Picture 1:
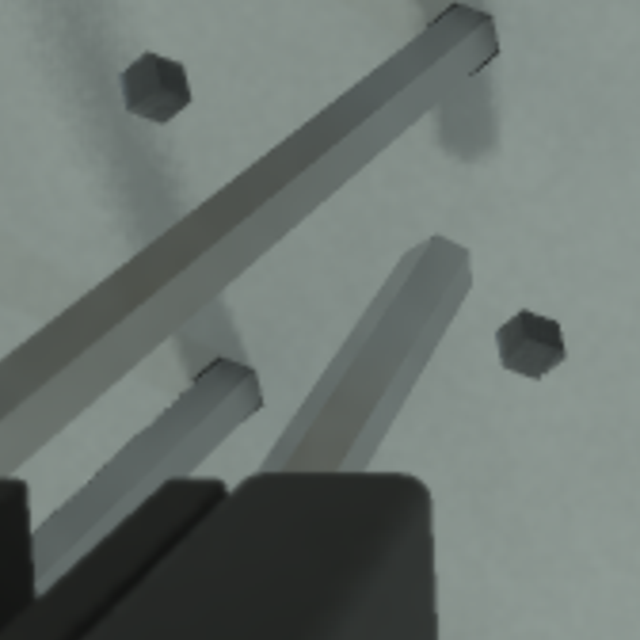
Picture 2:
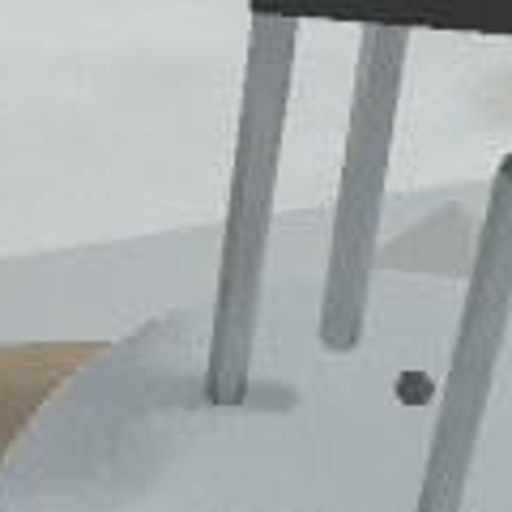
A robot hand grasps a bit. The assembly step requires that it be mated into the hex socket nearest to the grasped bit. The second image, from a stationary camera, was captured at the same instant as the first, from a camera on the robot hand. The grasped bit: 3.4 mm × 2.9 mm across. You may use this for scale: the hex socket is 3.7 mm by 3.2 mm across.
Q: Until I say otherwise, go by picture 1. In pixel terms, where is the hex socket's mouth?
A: [530, 344]
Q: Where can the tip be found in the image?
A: [439, 268]
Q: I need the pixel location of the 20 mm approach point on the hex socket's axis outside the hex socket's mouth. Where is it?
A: [393, 519]
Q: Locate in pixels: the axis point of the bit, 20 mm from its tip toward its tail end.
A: [333, 436]
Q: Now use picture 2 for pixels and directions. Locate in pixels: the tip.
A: [338, 339]
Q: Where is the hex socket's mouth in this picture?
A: [414, 388]
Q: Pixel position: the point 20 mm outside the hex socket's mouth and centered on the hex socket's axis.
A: [443, 259]
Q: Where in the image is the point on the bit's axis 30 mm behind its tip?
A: [375, 94]
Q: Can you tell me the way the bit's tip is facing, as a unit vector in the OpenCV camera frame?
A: [0.11, 0.61, 0.79]
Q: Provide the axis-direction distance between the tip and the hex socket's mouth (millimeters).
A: 8.5 mm
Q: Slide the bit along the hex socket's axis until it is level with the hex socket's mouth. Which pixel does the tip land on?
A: [329, 392]
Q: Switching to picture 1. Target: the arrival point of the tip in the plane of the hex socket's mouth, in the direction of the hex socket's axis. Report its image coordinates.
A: [494, 209]
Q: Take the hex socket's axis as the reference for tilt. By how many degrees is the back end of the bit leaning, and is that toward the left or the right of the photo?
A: 7°, toward the right.
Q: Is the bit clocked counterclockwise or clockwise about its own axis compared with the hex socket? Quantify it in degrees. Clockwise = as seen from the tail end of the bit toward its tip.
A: clockwise, 9°
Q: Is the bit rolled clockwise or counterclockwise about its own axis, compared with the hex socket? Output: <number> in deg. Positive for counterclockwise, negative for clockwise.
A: -9
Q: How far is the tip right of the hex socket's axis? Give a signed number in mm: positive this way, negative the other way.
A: -1.4
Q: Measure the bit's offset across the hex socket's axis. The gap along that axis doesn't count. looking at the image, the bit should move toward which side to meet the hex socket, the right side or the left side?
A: the right side
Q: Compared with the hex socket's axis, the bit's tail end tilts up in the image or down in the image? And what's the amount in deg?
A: up, 1°
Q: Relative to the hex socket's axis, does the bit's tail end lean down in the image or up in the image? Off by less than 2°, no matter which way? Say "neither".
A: neither
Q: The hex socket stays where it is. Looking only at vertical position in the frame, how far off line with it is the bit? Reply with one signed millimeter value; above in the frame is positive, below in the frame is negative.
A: +7.0 mm
